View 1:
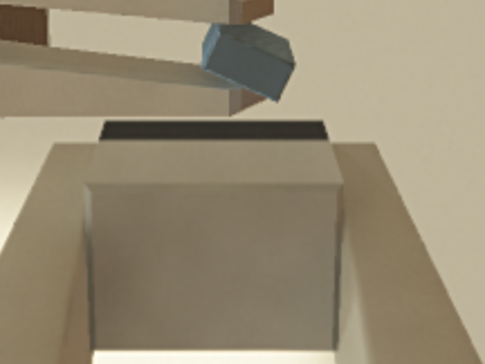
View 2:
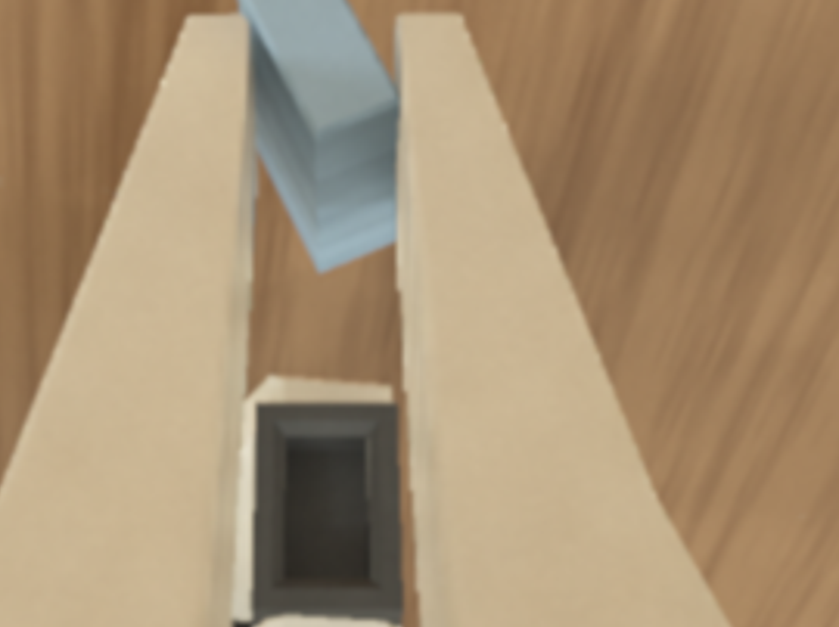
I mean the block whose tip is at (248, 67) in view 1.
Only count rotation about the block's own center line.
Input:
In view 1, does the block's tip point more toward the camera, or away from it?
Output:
Toward

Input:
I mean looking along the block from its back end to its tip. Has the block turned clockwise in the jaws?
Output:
No

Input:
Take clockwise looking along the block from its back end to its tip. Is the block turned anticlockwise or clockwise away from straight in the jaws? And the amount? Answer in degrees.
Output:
Anticlockwise, 25°

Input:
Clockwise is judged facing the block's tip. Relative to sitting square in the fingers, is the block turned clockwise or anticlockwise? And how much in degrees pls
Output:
Clockwise, 25°

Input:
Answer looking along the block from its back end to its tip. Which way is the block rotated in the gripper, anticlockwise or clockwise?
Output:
Anticlockwise
